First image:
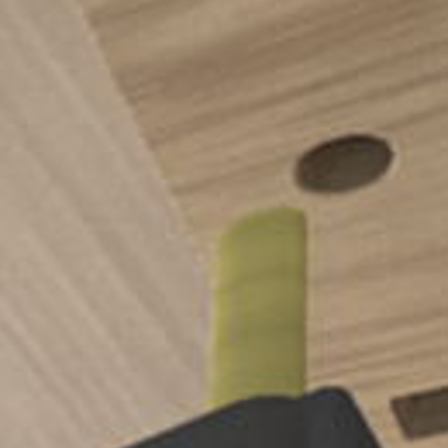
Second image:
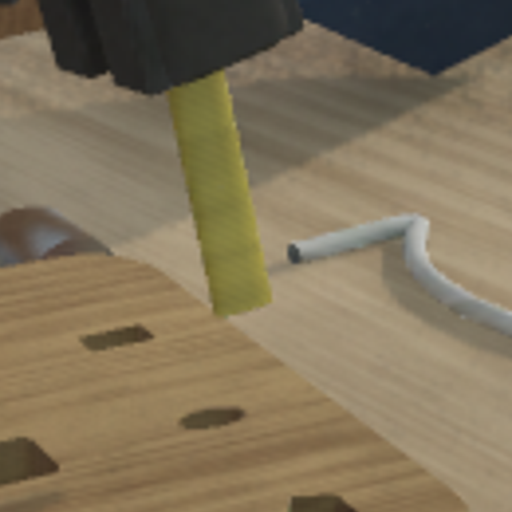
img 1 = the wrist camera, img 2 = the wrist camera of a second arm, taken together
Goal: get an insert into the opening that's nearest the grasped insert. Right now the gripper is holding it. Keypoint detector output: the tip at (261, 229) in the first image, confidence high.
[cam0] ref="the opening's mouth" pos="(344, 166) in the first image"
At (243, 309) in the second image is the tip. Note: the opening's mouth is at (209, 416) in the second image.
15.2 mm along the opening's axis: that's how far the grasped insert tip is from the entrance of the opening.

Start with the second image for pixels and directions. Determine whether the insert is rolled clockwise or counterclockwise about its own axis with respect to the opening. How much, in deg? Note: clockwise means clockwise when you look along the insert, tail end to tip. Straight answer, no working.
Counterclockwise, 1°

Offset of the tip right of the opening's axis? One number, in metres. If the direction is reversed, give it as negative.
0.0040

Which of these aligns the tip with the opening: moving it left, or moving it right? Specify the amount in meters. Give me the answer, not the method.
Left, 0.0040 m

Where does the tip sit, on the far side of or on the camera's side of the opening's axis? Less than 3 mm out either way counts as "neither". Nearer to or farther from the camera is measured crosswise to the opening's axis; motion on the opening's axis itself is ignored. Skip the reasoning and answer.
neither

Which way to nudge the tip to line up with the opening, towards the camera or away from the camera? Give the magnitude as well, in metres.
Away, 0.0019 m

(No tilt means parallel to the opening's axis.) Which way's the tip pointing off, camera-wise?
Toward the camera.

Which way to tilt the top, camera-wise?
Toward the camera.

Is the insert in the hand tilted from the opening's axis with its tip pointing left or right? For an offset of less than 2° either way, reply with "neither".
Right

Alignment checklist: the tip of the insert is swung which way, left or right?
right
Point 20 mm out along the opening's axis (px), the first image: (298, 292)
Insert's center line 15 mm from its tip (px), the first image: (257, 375)
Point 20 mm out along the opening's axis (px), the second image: (209, 265)
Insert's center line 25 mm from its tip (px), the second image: (199, 102)
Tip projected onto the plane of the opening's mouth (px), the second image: (243, 424)
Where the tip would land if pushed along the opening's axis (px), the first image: (299, 138)

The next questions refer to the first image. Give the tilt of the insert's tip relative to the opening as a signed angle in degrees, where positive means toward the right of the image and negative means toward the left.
-14°

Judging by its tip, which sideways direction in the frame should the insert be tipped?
Right
